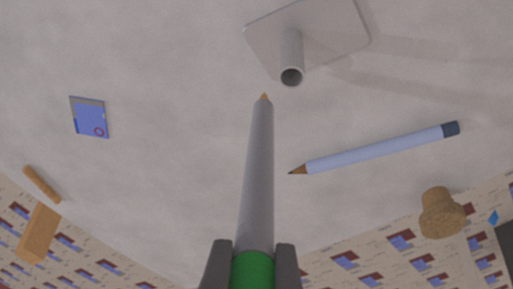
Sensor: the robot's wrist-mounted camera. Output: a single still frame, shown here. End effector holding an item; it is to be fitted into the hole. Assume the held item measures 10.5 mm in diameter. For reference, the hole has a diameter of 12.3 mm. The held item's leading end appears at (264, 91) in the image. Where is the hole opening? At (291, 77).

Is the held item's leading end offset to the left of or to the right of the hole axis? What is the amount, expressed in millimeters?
14 mm left

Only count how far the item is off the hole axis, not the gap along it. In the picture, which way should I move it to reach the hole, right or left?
right

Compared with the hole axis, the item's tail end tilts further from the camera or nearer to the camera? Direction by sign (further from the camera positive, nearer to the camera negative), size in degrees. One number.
-17.0

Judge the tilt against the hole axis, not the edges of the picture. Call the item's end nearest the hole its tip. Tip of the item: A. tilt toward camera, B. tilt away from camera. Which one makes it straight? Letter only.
A

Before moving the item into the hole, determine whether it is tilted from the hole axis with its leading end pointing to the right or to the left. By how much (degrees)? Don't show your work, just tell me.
1.4 degrees left

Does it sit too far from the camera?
Yes.

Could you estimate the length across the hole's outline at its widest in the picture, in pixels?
23

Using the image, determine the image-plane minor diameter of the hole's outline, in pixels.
19

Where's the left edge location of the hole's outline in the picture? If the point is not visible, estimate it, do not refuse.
(280, 77)

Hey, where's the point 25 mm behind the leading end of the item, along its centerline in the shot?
(263, 109)

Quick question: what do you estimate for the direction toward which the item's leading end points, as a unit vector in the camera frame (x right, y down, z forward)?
[0.00, -0.42, 0.91]

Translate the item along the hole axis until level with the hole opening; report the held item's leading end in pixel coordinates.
(265, 84)

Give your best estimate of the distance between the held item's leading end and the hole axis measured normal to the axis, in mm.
15
